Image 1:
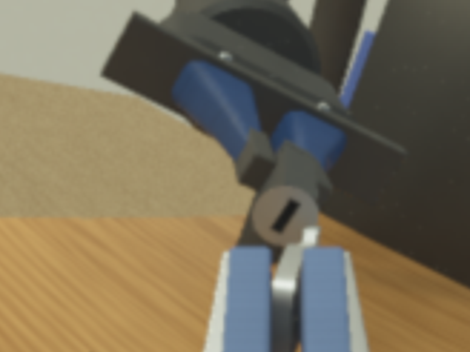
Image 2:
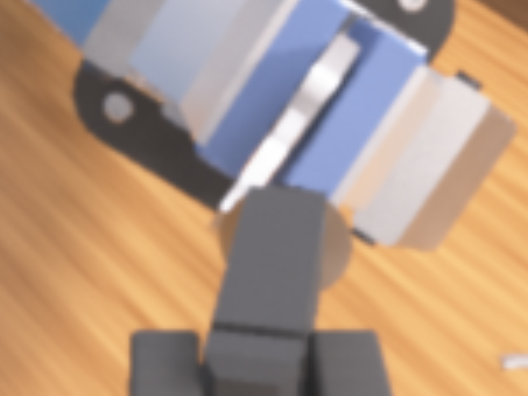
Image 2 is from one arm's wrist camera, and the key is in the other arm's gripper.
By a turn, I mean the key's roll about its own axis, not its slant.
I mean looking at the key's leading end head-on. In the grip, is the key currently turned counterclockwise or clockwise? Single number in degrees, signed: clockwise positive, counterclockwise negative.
-2
